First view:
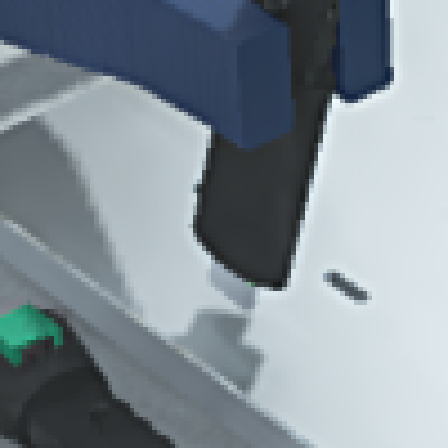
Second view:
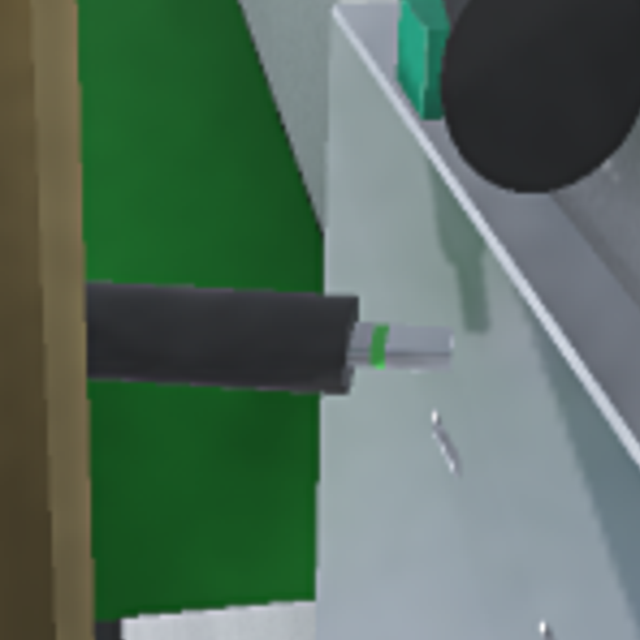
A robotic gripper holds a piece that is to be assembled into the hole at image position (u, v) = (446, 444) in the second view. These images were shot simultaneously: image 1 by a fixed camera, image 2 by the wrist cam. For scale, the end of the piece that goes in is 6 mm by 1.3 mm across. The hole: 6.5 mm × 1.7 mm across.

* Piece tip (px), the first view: (231, 294)
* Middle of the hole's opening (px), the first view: (346, 287)
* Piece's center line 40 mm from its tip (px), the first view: (292, 13)
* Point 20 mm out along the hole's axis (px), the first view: (334, 120)
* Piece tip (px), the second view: (452, 349)
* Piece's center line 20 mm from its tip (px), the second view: (135, 331)
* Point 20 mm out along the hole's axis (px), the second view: (149, 470)
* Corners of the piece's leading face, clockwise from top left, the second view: (453, 325), (453, 344), (451, 375), (451, 355)
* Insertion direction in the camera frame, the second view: [0.99, -0.06, 0.11]
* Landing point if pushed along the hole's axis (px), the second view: (478, 347)
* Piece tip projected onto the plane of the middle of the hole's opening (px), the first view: (232, 307)
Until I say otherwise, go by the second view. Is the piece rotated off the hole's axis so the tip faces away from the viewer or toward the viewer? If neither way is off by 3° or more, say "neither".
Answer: Toward
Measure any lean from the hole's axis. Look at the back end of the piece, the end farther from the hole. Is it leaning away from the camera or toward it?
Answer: Away
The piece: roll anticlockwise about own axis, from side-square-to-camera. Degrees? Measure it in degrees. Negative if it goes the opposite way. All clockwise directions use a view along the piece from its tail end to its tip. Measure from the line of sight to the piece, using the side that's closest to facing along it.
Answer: -18
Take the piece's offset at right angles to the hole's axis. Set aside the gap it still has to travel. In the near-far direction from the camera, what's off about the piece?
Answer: It's too near the camera.
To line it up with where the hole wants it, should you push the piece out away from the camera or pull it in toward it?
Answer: Push out
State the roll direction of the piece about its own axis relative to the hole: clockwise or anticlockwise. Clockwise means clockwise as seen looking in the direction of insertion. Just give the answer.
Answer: Anticlockwise
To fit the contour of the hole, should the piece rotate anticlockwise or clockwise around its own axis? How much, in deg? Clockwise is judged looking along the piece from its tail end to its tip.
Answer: Clockwise, 12°
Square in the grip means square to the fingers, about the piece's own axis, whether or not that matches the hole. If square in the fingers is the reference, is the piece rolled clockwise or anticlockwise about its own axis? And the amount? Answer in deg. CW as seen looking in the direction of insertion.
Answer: Anticlockwise, 15°
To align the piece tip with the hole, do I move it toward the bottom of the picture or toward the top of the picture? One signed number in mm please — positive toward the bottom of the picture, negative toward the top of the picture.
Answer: 5.9
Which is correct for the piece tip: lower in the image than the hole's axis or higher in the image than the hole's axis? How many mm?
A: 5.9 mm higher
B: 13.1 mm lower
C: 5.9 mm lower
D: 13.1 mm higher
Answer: A
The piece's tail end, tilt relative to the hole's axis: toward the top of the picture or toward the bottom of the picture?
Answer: Up
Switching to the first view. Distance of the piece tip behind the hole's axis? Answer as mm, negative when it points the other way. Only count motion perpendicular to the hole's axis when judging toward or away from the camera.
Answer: -1.8
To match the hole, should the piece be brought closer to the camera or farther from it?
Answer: Farther
